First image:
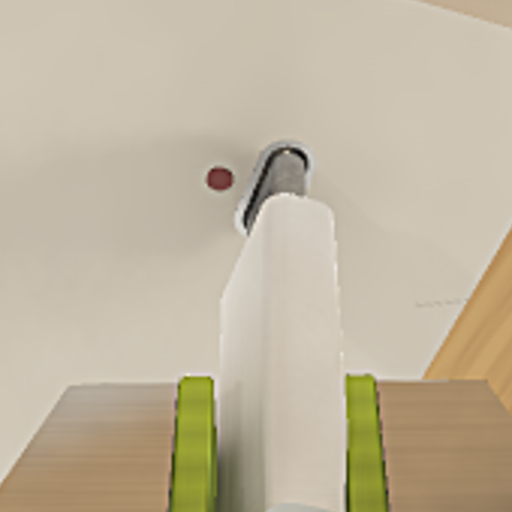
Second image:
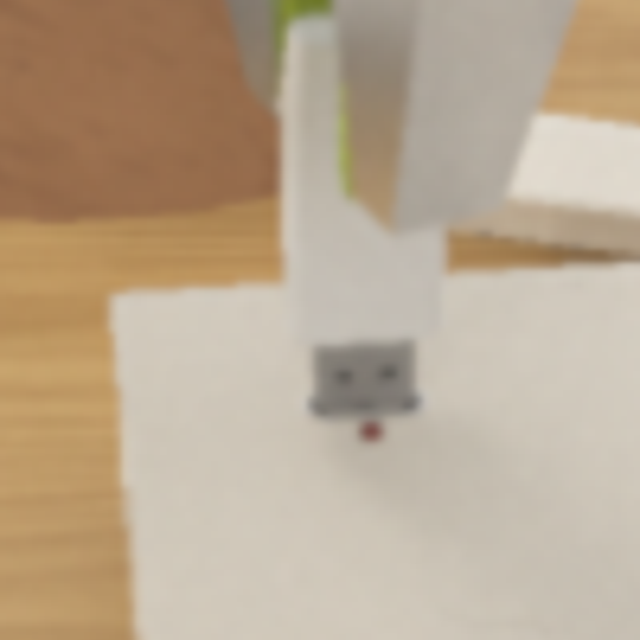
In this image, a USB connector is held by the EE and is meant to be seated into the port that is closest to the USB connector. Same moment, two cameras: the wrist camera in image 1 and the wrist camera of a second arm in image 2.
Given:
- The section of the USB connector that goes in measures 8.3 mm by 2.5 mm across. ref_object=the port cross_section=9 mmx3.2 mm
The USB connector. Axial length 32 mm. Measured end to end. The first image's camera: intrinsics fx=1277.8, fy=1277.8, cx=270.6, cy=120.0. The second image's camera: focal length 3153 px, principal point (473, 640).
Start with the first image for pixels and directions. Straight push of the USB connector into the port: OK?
Yes. It's lined up and straight, so push it straight in.
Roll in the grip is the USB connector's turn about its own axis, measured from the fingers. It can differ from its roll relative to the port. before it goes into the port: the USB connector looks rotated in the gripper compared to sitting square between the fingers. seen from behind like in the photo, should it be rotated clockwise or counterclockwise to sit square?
counterclockwise
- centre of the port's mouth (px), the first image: (275, 191)
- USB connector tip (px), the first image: (275, 193)
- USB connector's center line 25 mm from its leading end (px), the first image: (278, 455)
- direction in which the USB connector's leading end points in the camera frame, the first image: [0.00, -0.59, 0.81]
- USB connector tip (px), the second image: (364, 401)
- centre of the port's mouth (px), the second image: (364, 402)
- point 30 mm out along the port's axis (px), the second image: (363, 61)
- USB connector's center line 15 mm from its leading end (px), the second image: (363, 237)
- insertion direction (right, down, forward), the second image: [-0.02, 0.79, 0.61]
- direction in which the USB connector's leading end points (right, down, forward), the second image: [-0.02, 0.79, 0.61]
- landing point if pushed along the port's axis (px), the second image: (364, 402)
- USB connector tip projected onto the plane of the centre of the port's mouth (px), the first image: (275, 191)
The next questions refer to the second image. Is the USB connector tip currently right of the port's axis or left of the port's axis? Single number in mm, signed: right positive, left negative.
0.0
